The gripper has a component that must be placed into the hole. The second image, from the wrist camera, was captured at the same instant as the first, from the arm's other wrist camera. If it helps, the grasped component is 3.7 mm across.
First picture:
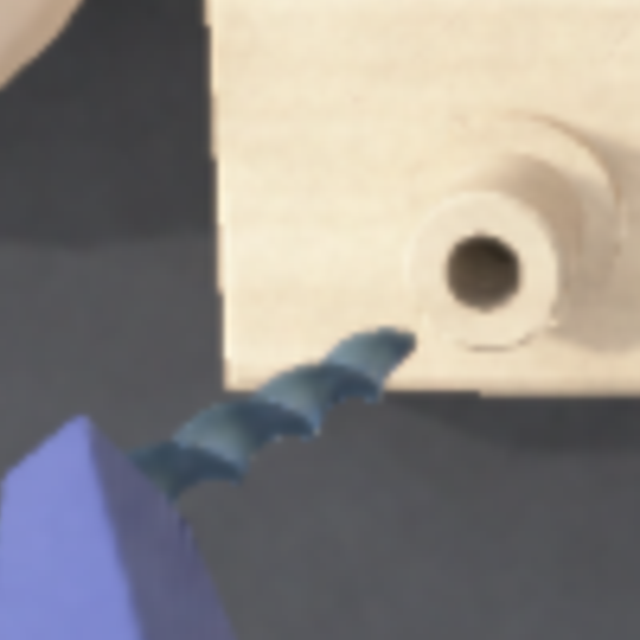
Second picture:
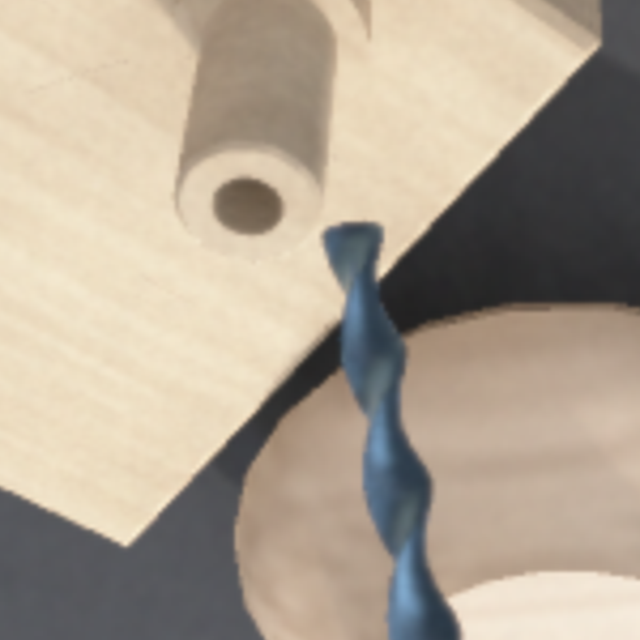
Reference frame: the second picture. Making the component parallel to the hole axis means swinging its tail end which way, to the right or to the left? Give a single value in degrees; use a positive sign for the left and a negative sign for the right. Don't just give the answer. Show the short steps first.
Leading end at (352, 231)
20 mm back along its center line: (402, 505)
If it were straight, that would be at (333, 476)
The difference has a component of 73.4 px to the right
At about 19.32 px/mm, that's 73.4 / 19.32 = 3.8 mm
Its tail end leans asin(3.8 / 20) = 11° that way, so its leading end points to the left
Answer: 11
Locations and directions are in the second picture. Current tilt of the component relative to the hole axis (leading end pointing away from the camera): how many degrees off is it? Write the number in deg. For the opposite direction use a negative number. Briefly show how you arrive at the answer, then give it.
Leading end at (352, 231)
20 mm back along its center line: (402, 505)
If it were straight, that would be at (333, 476)
The difference has a component of 28.1 px further from the camera
At about 13.45 px/mm, that's 28.1 / 13.45 = 2.1 mm
Its tail end leans asin(2.1 / 20) = 6° that way, so its leading end points nearer to the camera
Answer: -6
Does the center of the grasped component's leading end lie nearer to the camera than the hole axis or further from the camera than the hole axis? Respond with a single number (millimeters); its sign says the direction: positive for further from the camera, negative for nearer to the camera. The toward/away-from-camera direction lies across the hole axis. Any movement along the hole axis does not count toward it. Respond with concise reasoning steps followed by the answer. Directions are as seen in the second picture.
Leading end at (352, 231), hole at (247, 207)
Gap along the axis ≈ 2.4 mm
Pushed straight in, it lands at (354, 206)
Its miss has a component of 14.4 px nearer to the camera
Scale that way ≈ 13.56 px/mm
Offset = 14.4 / 13.56 = 1.1 mm
Answer: -1.1
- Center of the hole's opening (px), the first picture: (483, 273)
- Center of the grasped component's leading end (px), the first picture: (391, 353)
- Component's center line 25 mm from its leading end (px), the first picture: (204, 457)
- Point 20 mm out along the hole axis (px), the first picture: (440, 345)
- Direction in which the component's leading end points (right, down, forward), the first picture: [0.46, 0.02, 0.89]
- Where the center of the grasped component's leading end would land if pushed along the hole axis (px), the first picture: (396, 344)
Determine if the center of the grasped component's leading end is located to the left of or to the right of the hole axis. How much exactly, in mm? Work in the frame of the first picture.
Left, 4.8 mm
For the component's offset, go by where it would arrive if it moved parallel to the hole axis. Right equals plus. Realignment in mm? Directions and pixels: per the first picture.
4.8 mm
